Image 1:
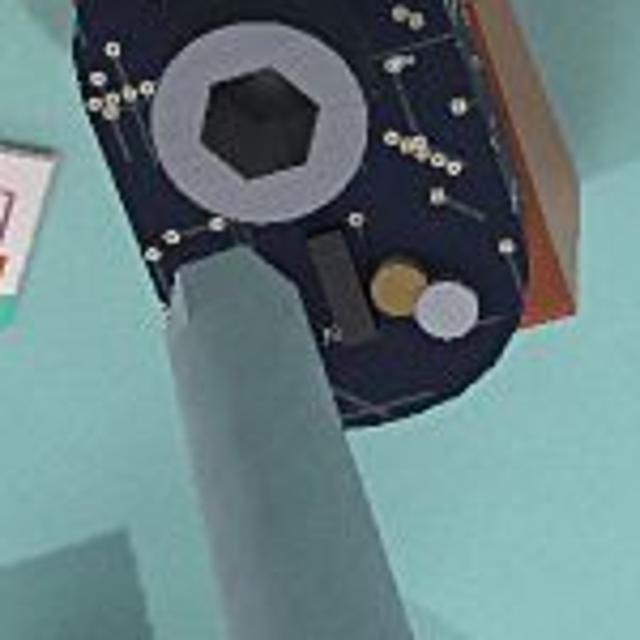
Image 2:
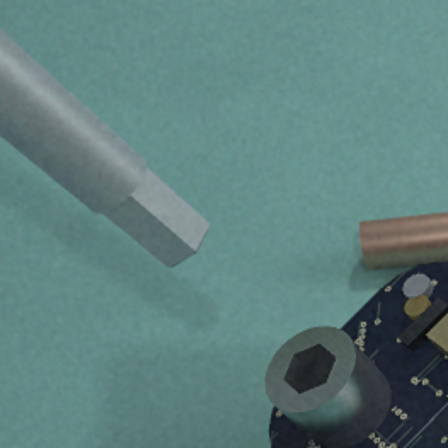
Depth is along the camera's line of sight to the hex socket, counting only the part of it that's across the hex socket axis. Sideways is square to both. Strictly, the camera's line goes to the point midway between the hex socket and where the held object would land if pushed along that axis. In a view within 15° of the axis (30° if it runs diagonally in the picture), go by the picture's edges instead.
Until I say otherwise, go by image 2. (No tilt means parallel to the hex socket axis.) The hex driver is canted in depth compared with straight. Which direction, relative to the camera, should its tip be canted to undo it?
Away from the camera
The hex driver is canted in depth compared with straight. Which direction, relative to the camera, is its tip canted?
Toward the camera
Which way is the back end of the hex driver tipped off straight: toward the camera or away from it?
The back end is tipped away from the camera.
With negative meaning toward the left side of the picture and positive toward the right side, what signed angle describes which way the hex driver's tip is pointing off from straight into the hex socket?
+5°
